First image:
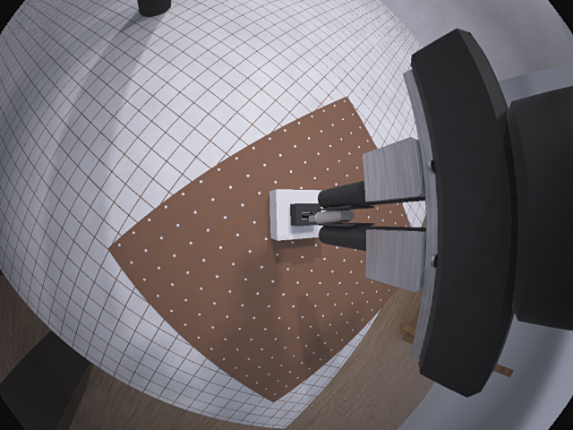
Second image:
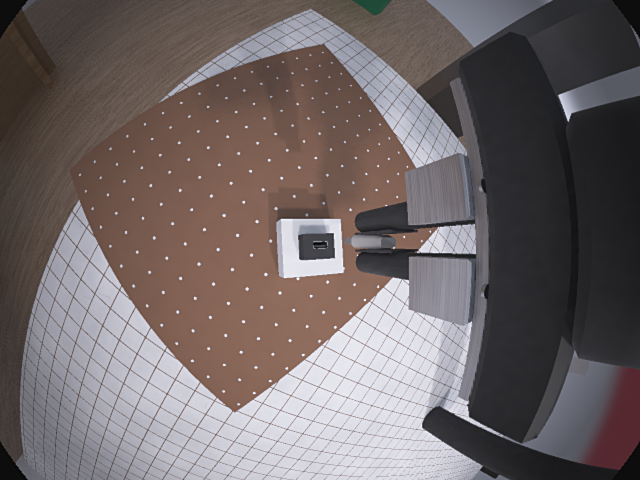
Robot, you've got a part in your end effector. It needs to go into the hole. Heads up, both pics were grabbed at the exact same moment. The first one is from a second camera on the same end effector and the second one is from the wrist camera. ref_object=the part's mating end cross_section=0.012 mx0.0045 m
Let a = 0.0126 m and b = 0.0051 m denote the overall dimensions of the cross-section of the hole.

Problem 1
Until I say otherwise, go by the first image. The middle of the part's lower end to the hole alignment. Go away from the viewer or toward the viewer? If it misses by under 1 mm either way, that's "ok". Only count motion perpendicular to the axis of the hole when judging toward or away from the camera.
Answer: away
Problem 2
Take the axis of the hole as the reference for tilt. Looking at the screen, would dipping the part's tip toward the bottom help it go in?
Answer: No
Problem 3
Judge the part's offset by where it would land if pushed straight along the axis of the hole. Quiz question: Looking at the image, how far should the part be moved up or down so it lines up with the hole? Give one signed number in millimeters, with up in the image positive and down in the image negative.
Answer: +2 mm
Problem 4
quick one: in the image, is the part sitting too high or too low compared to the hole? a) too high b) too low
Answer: b
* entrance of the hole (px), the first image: (308, 215)
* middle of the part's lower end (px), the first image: (315, 218)
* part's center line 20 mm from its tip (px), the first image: (329, 217)
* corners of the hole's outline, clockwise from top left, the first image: (302, 213), (313, 212), (314, 218), (302, 218)
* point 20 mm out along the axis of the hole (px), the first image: (318, 216)
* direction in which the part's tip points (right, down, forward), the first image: [-0.36, 0.07, 0.93]
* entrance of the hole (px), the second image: (320, 244)
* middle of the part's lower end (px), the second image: (351, 240)
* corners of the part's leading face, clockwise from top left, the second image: (344, 237), (359, 237), (359, 243), (344, 243)
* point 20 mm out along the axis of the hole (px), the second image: (330, 243)
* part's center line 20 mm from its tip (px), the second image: (367, 241)
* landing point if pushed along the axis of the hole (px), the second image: (332, 242)
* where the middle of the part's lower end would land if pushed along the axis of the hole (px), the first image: (297, 217)
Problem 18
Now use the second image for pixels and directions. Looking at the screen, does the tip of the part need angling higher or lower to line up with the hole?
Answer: Lower
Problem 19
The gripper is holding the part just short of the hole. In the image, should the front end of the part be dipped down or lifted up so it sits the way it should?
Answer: down
